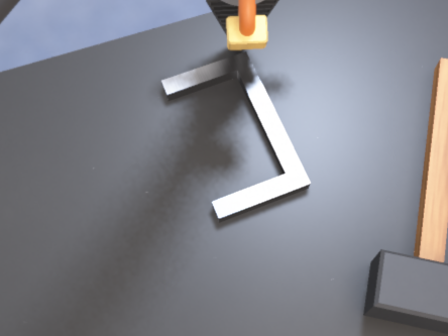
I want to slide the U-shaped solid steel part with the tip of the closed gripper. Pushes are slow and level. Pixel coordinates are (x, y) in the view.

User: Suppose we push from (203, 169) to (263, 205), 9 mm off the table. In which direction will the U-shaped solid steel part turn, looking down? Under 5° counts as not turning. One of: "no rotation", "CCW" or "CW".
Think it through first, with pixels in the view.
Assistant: In the view, it goes mostly right.
The center of mass is at (247, 128).
The push's line passes below the center of mass.
Pushing right, below the center of mass, turns it counterclockwise.
Answer: CCW
